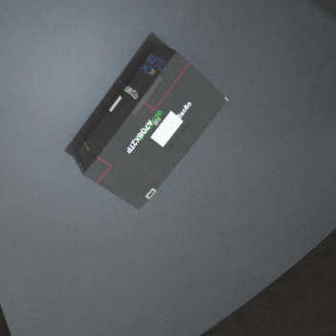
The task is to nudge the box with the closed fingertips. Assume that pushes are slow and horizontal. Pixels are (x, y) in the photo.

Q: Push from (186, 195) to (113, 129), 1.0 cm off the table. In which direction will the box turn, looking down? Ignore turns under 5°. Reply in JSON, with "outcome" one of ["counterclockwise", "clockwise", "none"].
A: {"outcome": "clockwise"}
